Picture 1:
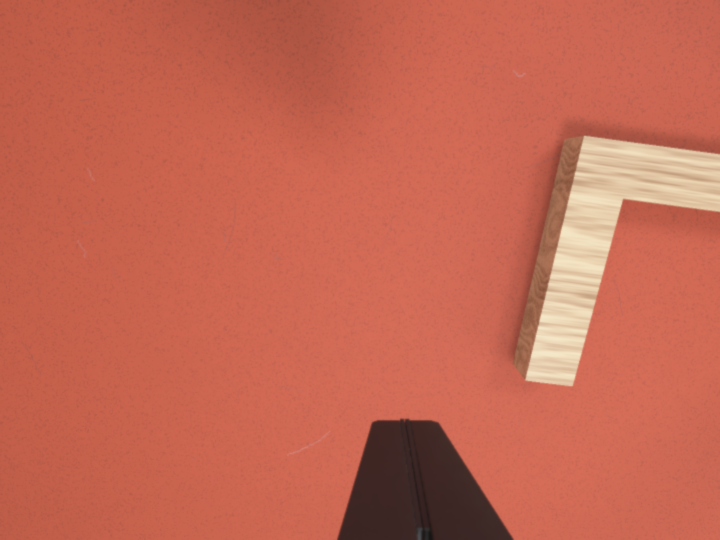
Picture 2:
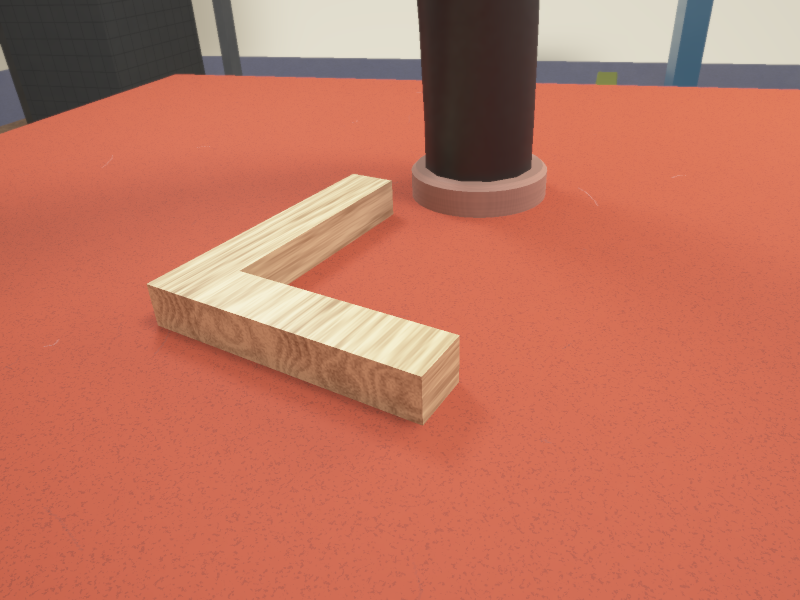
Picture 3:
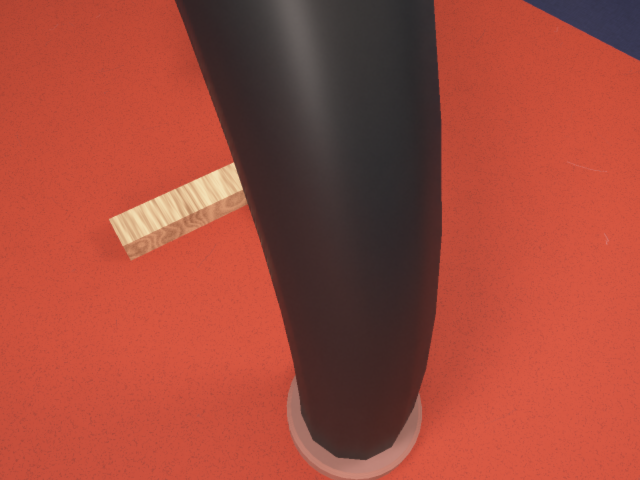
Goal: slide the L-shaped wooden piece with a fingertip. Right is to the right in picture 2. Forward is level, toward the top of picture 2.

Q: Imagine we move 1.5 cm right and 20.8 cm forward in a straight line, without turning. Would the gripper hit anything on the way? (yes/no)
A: no
